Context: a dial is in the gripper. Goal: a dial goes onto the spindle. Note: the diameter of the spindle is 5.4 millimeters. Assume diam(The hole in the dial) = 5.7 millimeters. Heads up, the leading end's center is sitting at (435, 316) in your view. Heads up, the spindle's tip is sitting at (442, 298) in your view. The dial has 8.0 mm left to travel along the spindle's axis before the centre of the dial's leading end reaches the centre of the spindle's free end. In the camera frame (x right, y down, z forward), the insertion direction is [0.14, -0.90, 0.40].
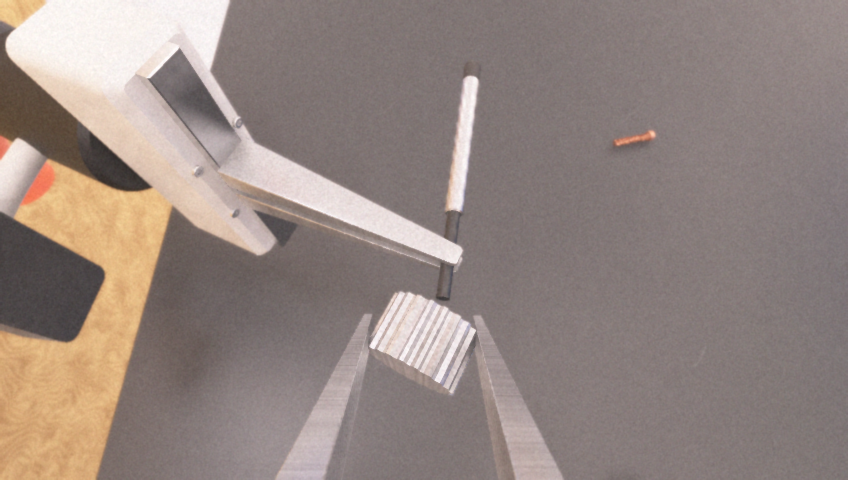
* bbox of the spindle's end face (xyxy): [435, 296, 449, 300]
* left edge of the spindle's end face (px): (435, 297)
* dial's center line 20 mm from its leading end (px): (410, 366)
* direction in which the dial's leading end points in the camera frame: [0.46, -0.81, 0.37]
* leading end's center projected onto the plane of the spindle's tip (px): (438, 296)
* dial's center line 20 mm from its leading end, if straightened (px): (428, 372)
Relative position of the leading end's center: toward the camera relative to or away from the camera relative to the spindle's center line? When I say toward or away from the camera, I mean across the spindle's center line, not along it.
toward
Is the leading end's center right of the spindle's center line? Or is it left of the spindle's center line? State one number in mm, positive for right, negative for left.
-1.7
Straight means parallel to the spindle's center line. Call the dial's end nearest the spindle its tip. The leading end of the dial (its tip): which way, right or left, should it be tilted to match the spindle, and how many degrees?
Left, 19°
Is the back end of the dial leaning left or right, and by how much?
Left, 19°
